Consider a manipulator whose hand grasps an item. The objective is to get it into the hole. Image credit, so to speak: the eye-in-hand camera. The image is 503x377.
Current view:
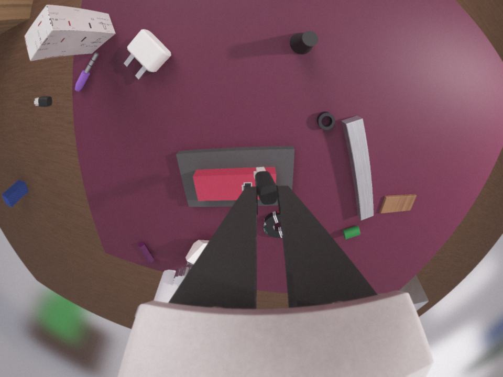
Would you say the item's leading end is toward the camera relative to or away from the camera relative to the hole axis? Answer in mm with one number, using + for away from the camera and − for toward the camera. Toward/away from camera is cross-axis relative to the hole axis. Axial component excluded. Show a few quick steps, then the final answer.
Tip at (260, 173), hole at (248, 187)
Gap along the axis ≈ 38.8 mm
Pushed straight in, it lands at (259, 155)
Its miss has a component of 32.8 px toward the camera
Scale that way ≈ 0.83 px/mm
Offset = 32.8 / 0.83 = 39.5 mm
Answer: -39.5
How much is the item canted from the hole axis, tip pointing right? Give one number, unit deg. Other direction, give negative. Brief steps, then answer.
Tip at (260, 173)
30 mm back along its center line: (266, 188)
If it were straight, that would be at (260, 193)
The difference has a component of 5.3 px right
At about 1.38 px/mm, that's 5.3 / 1.38 = 3.8 mm
Its back end leans asin(3.8 / 30) = 7° that way, so its tip points left
Answer: -7
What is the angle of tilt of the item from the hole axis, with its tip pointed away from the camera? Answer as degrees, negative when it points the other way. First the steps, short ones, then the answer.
Tip at (260, 173)
30 mm back along its center line: (266, 188)
If it were straight, that would be at (260, 193)
The difference has a component of 4.4 px toward the camera
At about 1.16 px/mm, that's 4.4 / 1.16 = 3.8 mm
Its back end leans asin(3.8 / 30) = 7° that way, so its tip points away from the camera
Answer: +7
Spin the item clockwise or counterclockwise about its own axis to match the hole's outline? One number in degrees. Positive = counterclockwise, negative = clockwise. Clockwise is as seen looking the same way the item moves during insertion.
0
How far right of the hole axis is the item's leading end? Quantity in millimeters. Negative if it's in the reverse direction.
+11.2
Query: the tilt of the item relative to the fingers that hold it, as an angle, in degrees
10°
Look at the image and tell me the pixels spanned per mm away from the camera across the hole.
0.8
